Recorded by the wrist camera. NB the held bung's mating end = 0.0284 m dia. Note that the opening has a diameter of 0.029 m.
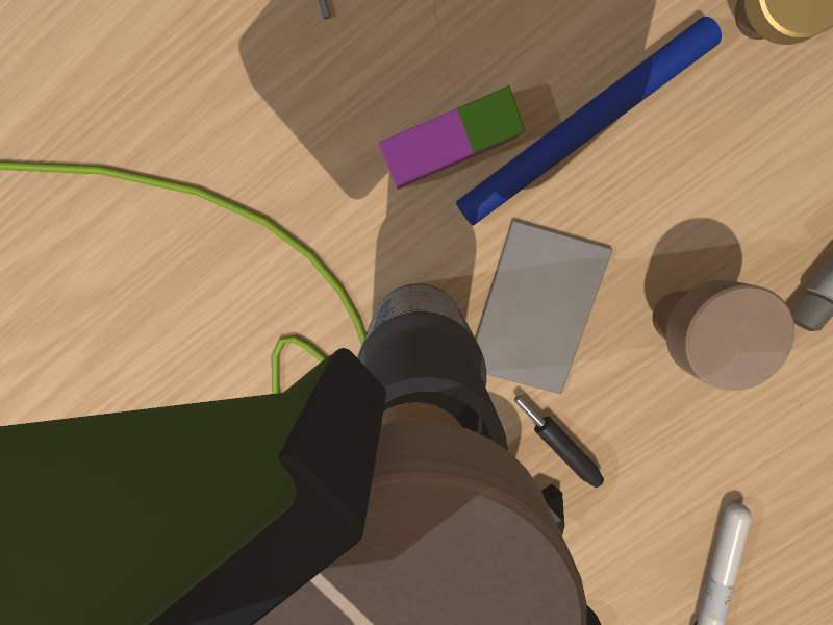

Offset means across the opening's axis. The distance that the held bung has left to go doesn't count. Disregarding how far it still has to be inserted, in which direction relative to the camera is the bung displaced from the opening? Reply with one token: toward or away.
toward

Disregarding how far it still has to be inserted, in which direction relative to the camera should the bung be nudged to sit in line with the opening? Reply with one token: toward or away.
away

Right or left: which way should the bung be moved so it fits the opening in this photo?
right

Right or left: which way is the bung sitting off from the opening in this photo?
left

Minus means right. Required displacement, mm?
-2.1 mm
